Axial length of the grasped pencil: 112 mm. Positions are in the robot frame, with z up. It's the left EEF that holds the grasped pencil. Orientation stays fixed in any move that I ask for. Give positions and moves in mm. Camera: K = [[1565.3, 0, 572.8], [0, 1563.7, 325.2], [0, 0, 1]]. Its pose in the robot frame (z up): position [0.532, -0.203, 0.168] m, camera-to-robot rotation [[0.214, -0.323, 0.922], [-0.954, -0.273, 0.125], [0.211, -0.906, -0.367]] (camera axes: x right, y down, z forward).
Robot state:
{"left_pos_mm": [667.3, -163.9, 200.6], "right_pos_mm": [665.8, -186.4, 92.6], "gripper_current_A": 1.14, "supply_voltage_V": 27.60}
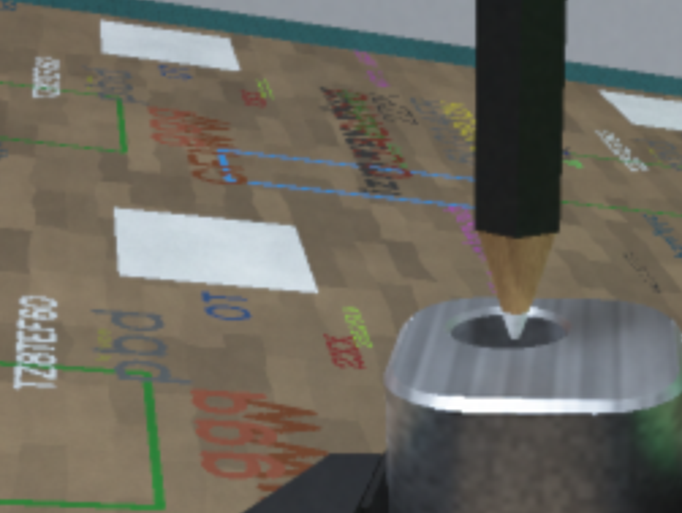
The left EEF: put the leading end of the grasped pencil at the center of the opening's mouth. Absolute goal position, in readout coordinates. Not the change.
[670.3, -162.5, 200.2]

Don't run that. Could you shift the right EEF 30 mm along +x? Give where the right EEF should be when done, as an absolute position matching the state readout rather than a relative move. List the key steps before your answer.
Now at [665.8, -186.4, 92.6]
Move by [30.0, 0.0, 0.0]
x: 665.8 + 30.0 = 695.8
y: -186.4 + 0.0 = -186.4
z: 92.6 + 0.0 = 92.6
Answer: [695.8, -186.4, 92.6]
